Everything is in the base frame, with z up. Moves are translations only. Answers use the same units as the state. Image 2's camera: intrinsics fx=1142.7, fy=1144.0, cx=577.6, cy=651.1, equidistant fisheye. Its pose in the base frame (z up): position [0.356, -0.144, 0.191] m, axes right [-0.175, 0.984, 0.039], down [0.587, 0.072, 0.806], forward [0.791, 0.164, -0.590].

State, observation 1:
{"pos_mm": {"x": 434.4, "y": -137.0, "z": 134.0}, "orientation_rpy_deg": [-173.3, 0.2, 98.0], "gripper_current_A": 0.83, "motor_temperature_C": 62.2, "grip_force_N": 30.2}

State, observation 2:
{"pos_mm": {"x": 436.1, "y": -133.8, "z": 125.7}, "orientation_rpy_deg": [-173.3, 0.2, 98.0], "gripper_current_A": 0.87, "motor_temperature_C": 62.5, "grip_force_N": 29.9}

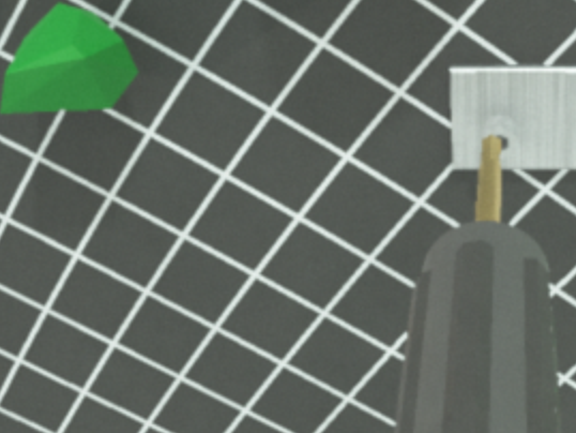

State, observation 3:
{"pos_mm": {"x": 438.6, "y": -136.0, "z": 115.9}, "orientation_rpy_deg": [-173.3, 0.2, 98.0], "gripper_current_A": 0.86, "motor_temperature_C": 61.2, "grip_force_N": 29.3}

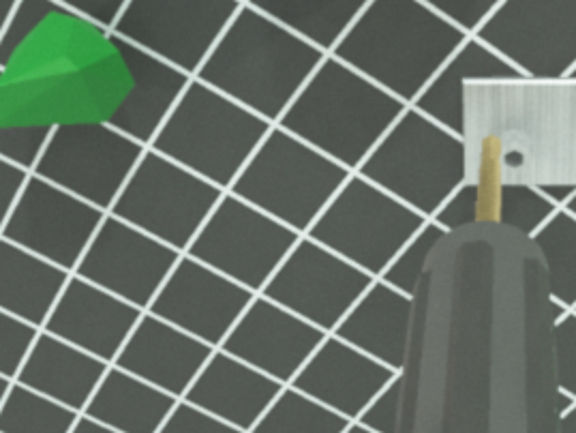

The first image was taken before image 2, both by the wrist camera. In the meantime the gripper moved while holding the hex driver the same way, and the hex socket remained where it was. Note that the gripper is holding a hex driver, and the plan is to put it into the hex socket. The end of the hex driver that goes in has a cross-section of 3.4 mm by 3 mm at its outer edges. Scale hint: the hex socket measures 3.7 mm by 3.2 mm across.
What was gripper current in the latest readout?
0.86 A

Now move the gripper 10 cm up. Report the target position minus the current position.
{"x": 0.0, "y": 0.0, "z": 100.0}
